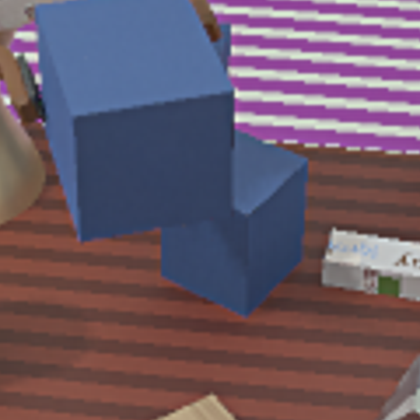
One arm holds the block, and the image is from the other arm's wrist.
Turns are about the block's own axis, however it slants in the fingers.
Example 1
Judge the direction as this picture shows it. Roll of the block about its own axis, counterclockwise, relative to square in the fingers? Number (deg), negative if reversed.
-18.7

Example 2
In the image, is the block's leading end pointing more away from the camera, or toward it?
Toward

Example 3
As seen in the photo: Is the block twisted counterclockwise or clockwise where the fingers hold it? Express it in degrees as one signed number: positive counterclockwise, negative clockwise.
-18.7

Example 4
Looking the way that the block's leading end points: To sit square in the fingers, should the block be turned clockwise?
Yes

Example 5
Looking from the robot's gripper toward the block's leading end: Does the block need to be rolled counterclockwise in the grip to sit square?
No
